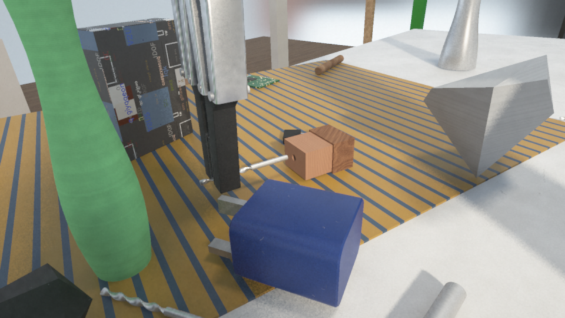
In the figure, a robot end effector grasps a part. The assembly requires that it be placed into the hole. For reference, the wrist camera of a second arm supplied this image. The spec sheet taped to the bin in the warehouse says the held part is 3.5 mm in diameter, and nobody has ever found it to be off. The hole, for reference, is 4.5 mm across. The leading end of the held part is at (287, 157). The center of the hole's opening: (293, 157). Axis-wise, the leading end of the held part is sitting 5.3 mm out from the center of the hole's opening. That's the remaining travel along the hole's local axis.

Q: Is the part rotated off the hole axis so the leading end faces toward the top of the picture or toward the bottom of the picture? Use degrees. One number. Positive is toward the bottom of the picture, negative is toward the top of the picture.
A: 0

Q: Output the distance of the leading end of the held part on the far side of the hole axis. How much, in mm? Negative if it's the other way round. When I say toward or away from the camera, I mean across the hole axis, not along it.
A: -1.0

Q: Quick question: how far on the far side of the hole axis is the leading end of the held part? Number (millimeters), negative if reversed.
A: -1.0

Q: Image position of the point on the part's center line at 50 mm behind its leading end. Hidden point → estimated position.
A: (216, 178)

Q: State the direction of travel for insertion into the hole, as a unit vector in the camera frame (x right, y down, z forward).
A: [0.86, -0.26, 0.43]

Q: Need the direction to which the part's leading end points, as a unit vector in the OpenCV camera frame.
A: [0.86, -0.26, 0.43]

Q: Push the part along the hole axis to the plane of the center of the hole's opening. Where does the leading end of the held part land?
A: (293, 155)

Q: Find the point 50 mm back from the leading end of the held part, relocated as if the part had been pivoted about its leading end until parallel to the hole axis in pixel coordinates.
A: (216, 178)

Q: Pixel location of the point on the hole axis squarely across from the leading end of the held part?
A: (287, 159)
